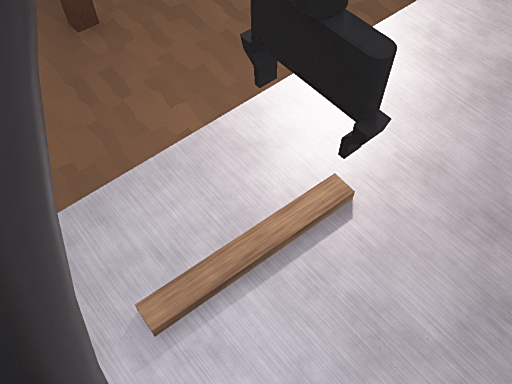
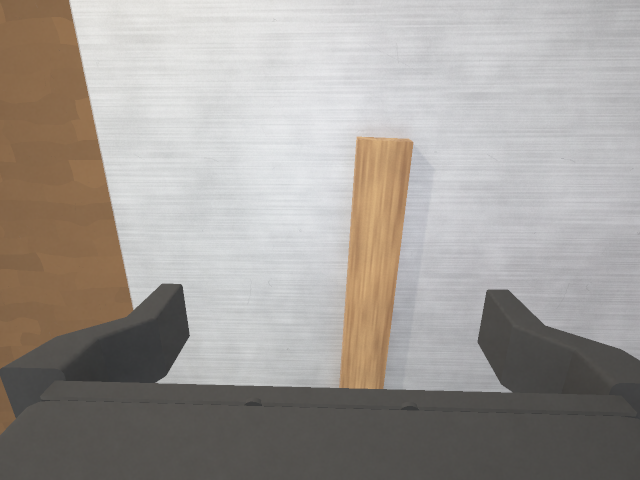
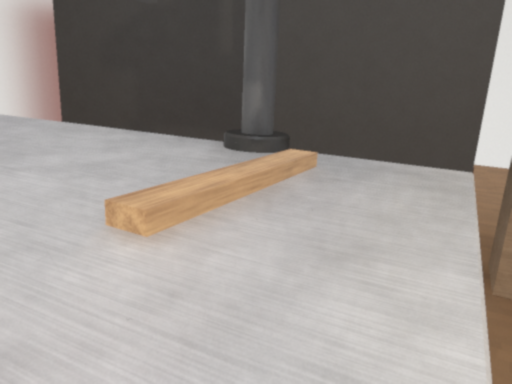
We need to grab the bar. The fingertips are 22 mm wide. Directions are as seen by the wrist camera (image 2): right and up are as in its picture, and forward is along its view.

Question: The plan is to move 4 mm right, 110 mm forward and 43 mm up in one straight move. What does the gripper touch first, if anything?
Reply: Nothing

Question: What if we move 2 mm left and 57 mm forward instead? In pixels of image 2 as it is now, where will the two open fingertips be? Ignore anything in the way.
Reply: (221, 290) and (430, 294)

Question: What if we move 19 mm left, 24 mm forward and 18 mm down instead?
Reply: (160, 344) and (410, 350)
